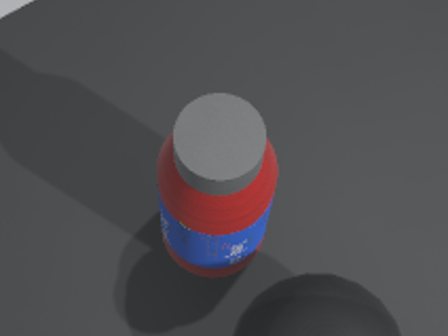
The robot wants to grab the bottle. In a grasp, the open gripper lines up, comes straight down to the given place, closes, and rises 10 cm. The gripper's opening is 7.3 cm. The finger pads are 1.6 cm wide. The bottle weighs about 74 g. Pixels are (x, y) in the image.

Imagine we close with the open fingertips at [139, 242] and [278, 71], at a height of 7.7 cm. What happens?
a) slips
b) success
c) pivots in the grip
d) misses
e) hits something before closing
b
